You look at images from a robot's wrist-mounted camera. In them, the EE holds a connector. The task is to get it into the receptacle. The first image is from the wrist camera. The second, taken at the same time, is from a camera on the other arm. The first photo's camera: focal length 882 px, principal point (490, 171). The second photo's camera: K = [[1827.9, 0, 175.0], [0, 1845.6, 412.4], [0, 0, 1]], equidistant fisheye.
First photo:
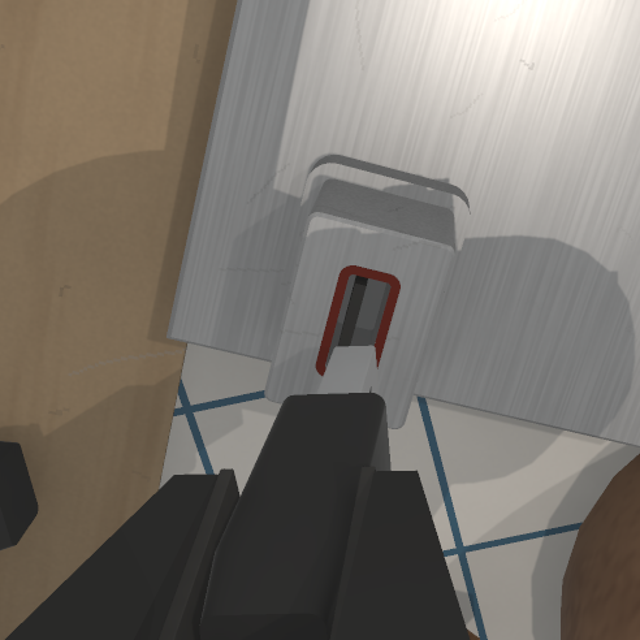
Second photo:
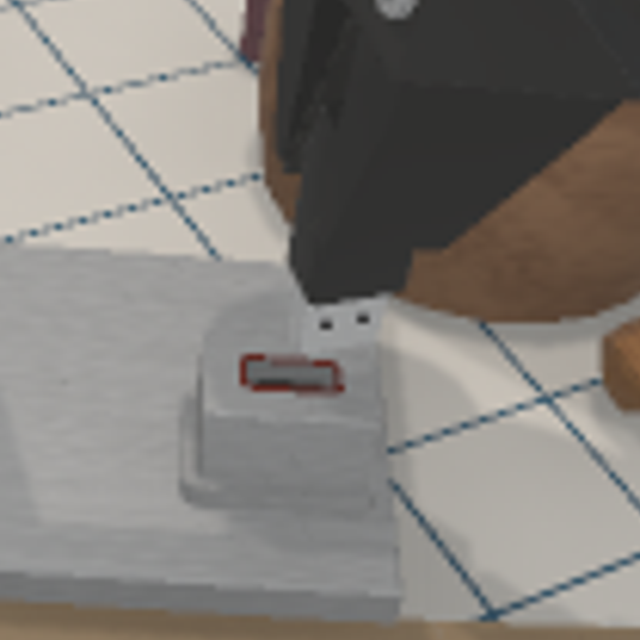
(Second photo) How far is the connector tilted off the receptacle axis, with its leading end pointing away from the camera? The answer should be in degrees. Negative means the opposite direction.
+3
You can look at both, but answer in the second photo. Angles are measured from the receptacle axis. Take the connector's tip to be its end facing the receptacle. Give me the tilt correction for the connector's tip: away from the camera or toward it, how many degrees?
Toward the camera, 3°
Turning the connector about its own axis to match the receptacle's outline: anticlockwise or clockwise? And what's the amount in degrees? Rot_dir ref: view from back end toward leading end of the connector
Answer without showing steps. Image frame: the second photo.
Clockwise, 19°
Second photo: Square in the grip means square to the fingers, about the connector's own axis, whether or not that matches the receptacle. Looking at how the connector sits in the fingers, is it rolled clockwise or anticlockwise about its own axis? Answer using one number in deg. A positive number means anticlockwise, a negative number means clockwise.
0
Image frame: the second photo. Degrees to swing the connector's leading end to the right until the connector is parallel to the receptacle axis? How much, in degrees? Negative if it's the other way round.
+1
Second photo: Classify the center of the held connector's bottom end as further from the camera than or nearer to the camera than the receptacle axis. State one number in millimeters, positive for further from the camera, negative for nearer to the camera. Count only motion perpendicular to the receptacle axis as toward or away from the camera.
+2.8
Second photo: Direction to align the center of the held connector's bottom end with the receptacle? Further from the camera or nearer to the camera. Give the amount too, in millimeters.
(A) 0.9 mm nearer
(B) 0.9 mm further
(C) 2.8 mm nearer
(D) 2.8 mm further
C
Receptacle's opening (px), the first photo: (357, 326)
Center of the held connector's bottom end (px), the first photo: (359, 394)
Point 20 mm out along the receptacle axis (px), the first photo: (336, 424)
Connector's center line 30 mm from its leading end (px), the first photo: (299, 593)
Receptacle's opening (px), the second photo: (291, 375)
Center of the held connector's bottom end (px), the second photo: (332, 338)
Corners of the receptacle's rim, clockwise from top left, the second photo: (247, 360), (333, 366), (335, 390), (247, 384)
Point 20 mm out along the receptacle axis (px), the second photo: (310, 264)
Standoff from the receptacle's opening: 5.5 mm
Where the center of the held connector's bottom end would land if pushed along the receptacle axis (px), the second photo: (326, 368)
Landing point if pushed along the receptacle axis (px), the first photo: (363, 369)
